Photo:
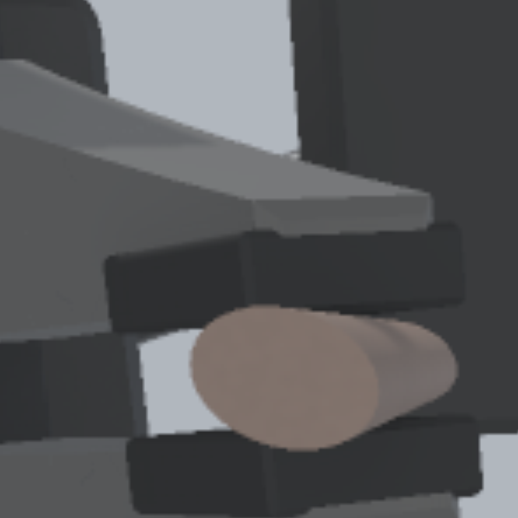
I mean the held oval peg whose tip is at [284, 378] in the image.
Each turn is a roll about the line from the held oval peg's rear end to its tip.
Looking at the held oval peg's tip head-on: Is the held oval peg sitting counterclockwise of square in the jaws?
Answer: No
